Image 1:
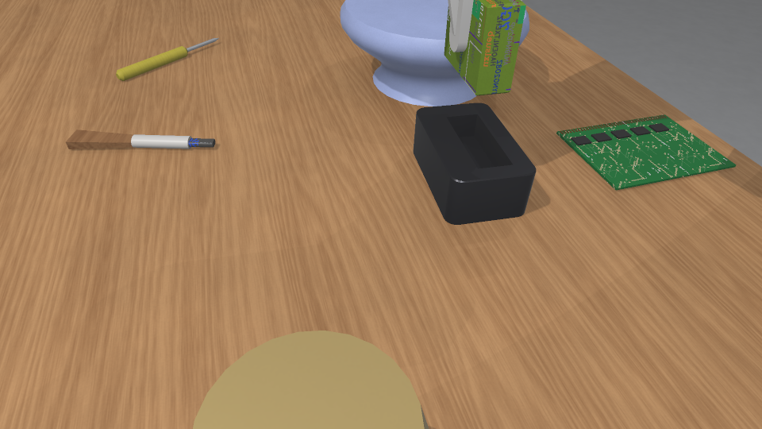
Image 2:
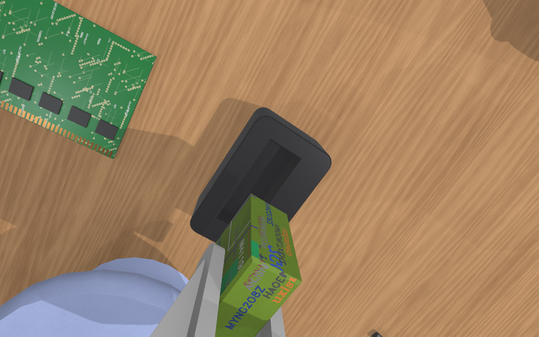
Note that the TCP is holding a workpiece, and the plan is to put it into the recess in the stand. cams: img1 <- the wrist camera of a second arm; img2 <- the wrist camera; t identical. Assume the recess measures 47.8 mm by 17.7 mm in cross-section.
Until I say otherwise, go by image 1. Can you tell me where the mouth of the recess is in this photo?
(477, 139)
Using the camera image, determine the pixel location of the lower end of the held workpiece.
(474, 74)
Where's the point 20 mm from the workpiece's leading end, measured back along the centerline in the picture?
(480, 33)
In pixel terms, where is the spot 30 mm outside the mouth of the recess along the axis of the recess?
(487, 84)
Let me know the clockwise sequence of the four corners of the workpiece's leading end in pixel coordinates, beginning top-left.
(446, 57), (473, 55), (507, 92), (476, 95)
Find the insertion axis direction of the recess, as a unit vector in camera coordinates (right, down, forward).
[-0.03, 0.75, 0.66]
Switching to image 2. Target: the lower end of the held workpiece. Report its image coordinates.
(237, 246)
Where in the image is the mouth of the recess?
(257, 189)
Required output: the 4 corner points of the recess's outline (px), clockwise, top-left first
(270, 138), (301, 158), (246, 234), (216, 217)
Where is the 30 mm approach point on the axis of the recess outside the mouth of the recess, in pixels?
(260, 218)
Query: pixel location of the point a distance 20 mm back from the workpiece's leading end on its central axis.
(234, 279)
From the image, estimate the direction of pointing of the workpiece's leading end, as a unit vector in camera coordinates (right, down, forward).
[-0.06, -0.36, 0.93]
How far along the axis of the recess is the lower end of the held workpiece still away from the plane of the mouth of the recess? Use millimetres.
27.3 mm
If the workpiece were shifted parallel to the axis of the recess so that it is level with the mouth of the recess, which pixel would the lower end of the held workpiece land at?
(238, 215)
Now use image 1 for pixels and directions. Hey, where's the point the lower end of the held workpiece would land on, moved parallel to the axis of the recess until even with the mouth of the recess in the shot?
(467, 122)
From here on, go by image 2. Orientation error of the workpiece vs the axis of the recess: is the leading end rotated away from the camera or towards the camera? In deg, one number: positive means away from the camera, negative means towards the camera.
-2
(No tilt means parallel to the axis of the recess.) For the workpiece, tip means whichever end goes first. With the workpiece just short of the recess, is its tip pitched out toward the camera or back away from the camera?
Out toward the camera
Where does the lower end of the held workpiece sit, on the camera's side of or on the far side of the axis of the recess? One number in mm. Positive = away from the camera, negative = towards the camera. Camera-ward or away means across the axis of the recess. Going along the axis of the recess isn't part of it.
13.9
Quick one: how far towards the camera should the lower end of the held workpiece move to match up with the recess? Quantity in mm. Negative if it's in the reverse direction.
13.9
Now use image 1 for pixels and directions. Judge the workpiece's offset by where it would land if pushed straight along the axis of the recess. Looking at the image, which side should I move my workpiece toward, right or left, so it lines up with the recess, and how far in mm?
Right, 6.8 mm
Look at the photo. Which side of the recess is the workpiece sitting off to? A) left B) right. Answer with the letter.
A
